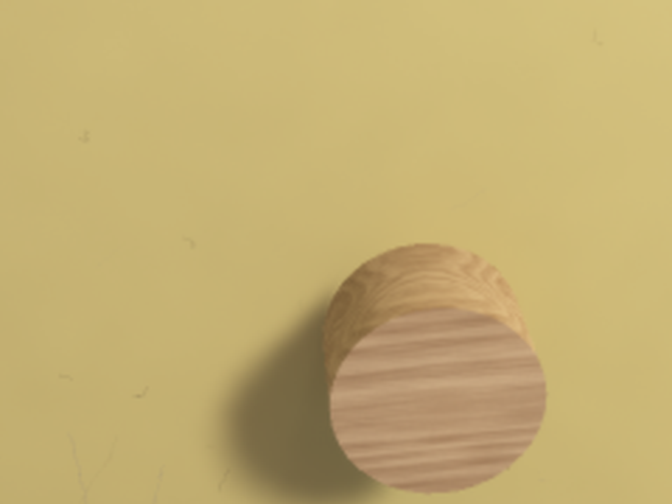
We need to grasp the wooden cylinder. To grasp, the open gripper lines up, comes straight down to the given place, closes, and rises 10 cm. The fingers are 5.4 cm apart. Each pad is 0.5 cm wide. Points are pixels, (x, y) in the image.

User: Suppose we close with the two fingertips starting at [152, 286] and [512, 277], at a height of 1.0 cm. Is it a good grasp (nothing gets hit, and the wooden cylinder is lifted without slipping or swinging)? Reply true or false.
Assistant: false
